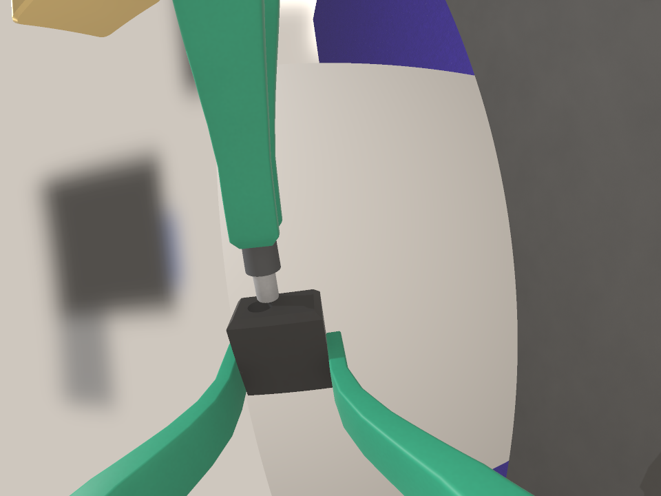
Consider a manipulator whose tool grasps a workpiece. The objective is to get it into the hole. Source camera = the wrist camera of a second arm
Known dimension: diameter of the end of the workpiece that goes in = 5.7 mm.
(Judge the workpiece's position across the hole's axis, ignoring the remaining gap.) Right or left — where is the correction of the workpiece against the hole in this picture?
Left
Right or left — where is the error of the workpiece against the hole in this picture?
Right
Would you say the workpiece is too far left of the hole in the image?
No
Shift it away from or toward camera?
Toward
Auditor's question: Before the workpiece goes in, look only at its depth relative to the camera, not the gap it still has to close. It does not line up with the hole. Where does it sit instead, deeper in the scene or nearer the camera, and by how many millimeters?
Deeper in the scene, 2.1 mm
